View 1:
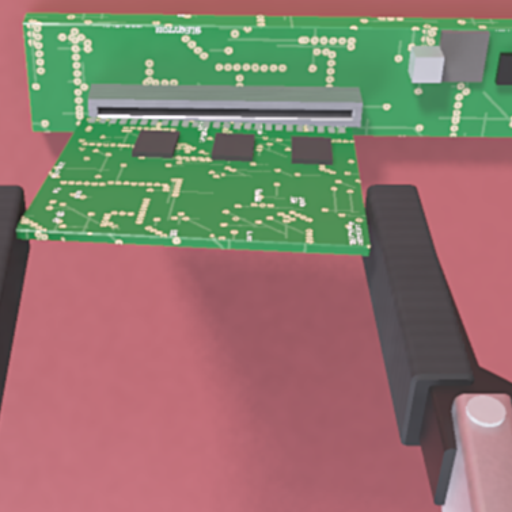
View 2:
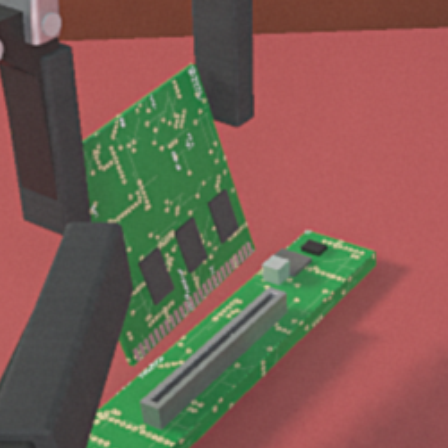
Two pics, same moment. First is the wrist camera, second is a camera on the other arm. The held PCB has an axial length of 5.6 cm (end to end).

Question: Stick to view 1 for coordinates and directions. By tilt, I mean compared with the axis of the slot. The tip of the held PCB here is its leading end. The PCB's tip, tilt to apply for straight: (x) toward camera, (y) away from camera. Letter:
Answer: x
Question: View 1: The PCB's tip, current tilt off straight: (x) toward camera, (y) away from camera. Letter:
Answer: y
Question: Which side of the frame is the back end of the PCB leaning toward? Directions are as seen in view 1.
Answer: Left
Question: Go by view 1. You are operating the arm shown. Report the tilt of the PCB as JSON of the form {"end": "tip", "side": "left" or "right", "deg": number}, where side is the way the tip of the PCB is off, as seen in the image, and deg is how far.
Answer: {"end": "tip", "side": "right", "deg": 4}
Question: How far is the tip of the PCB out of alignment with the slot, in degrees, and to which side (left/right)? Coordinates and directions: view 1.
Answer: 4 degrees, right
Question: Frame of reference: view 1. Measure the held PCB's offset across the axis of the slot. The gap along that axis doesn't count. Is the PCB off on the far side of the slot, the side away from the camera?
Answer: No
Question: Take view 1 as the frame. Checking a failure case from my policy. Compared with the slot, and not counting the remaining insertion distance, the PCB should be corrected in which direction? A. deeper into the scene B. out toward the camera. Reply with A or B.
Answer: A
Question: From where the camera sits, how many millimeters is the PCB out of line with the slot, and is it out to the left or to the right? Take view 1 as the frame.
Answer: 1.7 mm, to the left
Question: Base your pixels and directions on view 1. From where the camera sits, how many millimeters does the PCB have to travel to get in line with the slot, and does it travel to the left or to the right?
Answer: 1.7 mm, to the right
